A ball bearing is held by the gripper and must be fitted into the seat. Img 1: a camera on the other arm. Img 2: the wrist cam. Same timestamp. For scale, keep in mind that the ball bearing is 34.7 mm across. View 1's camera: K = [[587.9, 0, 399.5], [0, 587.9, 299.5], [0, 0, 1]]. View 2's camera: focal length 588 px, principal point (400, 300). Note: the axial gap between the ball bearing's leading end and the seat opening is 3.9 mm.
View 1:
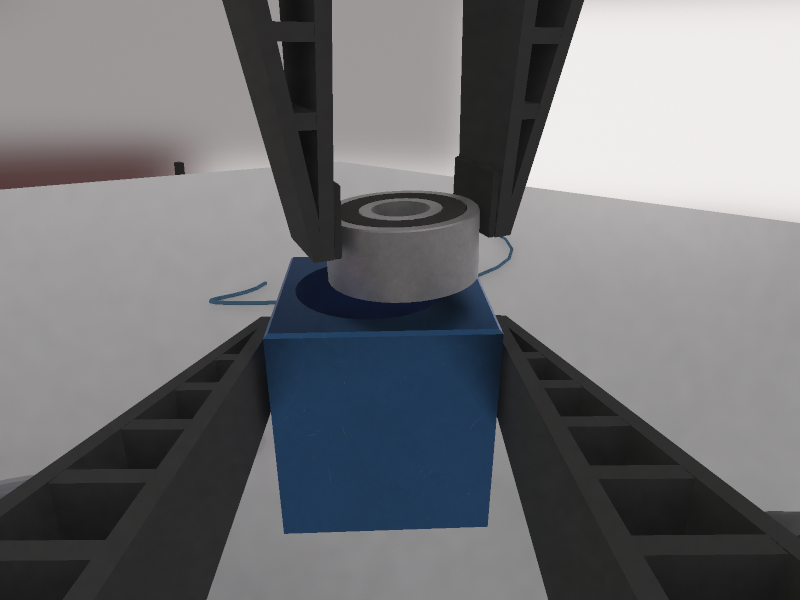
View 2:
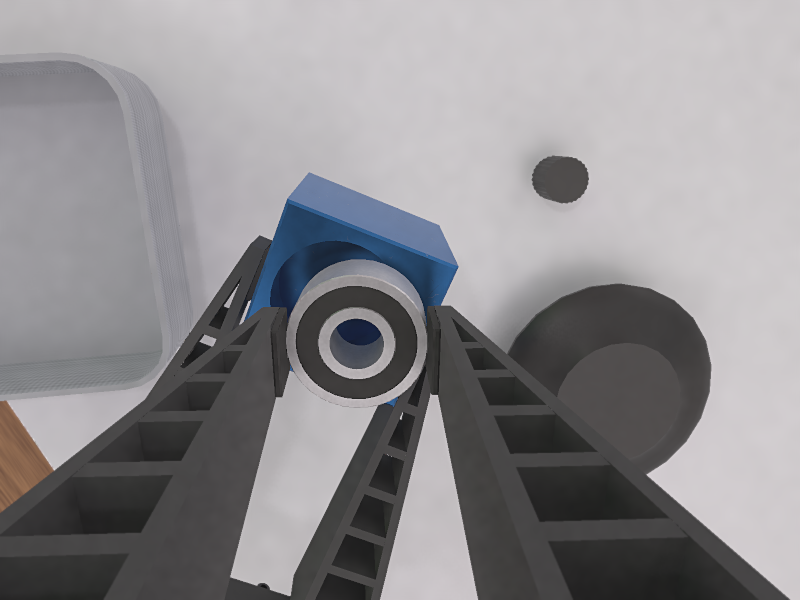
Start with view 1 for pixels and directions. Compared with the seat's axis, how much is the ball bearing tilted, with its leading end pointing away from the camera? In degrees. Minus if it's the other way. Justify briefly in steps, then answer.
If it were straight, the ball bearing would be seen about 68° from end-on
It's seen about 69° from end-on
Its back end leans 69 - 68 = 1° away from the camera, so its leading end points towards the camera
Answer: -1
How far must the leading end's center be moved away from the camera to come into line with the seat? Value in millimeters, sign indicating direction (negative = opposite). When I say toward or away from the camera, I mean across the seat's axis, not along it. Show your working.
View 1: leading end at (403, 272), seat at (370, 286)
View 2: leading end at (360, 322), seat at (335, 304)
Let g be the gap along the axis, d the offset away from view 1's camera, and s the offset to the right in view 1
s ≈ 7.7 mm
In view 1 it looks 3.1 mm out along the axis: 0.92 g + 0.39 d - 0.01 s = 3.1
In view 2 it looks 3.6 mm out along the axis: 0.35 g - 0.92 d + 0.19 s = 3.6
Solving: g = 3.8 mm, d = -0.9 mm
Answer: +0.9
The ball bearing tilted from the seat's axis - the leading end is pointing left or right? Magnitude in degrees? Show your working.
Leading end at (403, 272)
10 mm back along its center line: (401, 231)
If it were straight, that would be at (403, 231)
The difference has a component of 1.8 px left
At about 4.43 px/mm, that's 1.8 / 4.43 = 0.4 mm
Its back end leans asin(0.4 / 10) = 2° that way, so its leading end points right
Answer: Right, 2°
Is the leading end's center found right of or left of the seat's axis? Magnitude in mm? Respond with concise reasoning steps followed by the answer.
Leading end at (403, 272), seat at (370, 286)
Gap along the axis ≈ 3.9 mm
Pushed straight in, it lands at (403, 287)
Its miss has a component of 32.5 px right
Scale that way ≈ 4.24 px/mm
Offset = 32.5 / 4.24 = 7.7 mm
Answer: Right, 7.7 mm
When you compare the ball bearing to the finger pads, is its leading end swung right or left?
Right
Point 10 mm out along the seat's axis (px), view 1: (369, 246)
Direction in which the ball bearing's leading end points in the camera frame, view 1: [0.04, 0.92, 0.40]
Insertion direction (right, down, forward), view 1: [0.00, 0.91, 0.41]
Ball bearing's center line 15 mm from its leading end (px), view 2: (356, 343)
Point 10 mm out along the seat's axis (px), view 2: (333, 317)
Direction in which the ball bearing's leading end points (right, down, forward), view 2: [-0.01, -0.31, 0.95]
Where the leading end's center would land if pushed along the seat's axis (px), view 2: (360, 317)
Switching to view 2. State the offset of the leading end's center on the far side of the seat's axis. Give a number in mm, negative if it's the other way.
+2.9
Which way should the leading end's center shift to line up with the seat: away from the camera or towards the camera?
Towards
